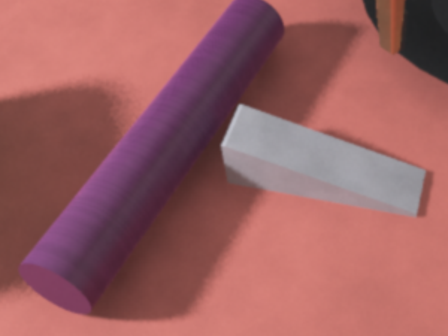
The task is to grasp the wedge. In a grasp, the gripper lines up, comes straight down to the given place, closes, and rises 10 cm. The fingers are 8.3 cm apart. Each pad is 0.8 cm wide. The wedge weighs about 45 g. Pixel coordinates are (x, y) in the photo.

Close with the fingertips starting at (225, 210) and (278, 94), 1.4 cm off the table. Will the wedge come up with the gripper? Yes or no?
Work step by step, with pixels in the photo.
Way in: clear.
The fingers overlap it by 1.4 cm from their tips.
Width at the pads: 2.9 cm
Once gripped, the pads press on it head-on.
Weight: about 45 g
Center of mass: (301, 161), 2.5 cm horizontally from the middle of where it's gripped
The pads can hold that.
Answer: Yes
